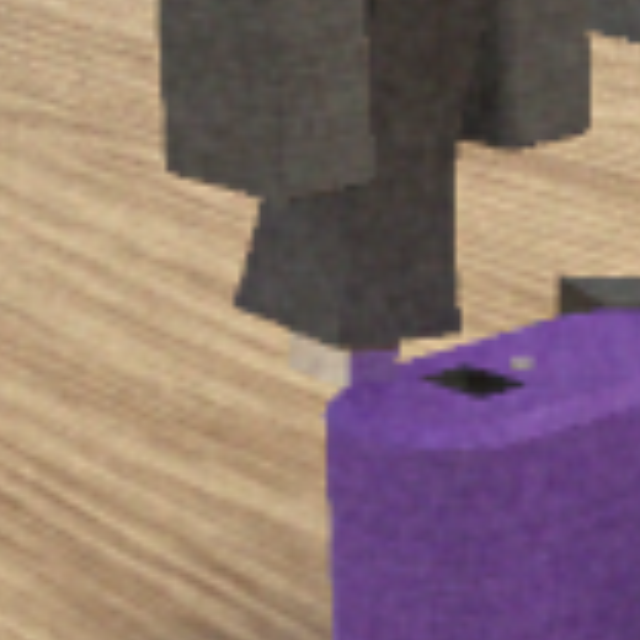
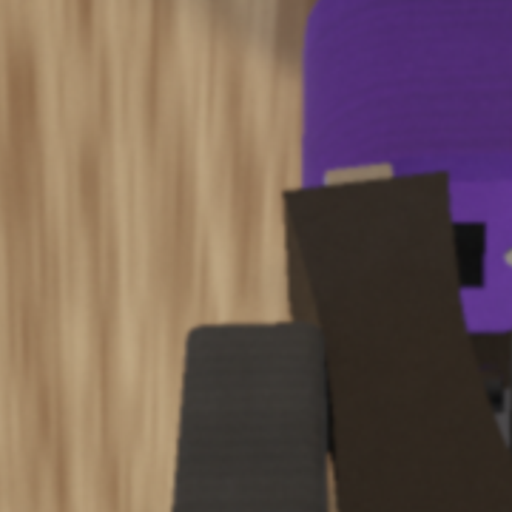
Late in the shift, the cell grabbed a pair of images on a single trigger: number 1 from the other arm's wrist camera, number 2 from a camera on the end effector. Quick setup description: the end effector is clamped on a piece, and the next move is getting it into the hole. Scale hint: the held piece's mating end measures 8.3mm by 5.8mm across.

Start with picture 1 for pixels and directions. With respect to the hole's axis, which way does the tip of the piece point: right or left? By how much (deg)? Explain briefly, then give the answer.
Tip at (341, 375)
30 mm back along its center line: (373, 44)
If it were straight, that would be at (329, 46)
The difference has a component of 44.4 px right
At about 11.5 px/mm, that's 44.4 / 11.5 = 3.9 mm
Its rear end leans asin(3.9 / 30) = 7° that way, so its tip points left
So: Left, 7°
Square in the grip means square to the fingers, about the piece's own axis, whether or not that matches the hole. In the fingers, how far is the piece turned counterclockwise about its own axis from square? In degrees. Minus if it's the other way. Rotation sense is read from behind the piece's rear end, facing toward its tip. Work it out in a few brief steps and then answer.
Across its tip, its midline runs from (317, 378) to (364, 373)
Square in the fingers, that would run from (317, 378) to (364, 373)
So it's rolled about 0°
So: 0
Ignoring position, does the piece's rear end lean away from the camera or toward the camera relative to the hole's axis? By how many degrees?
Away, 3°
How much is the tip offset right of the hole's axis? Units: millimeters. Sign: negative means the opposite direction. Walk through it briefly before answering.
Tip at (341, 375), hole at (473, 381)
Gap along the axis ≈ 0.7 mm
Pushed straight in, it lands at (341, 383)
Its miss has a component of 132.0 px left
Scale that way ≈ 11.18 px/mm
Offset = 132.0 / 11.18 = 11.8 mm
So: -11.8
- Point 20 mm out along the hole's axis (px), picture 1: (468, 163)
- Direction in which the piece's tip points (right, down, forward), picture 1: [-0.10, 0.97, 0.20]
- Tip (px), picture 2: (358, 198)
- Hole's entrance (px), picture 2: (453, 256)
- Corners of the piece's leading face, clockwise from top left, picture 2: (326, 170), (387, 163), (388, 226), (329, 233)
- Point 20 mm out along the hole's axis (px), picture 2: (468, 437)
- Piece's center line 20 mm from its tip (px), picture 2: (395, 383)
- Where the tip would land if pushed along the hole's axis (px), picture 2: (358, 193)
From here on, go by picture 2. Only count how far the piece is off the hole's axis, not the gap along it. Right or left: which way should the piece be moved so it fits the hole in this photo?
right
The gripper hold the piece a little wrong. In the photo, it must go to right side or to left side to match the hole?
Right side
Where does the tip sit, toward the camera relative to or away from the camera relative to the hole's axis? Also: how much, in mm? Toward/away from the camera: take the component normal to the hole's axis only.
Toward, 8.4 mm
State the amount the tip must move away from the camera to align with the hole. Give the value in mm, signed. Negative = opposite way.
8.4
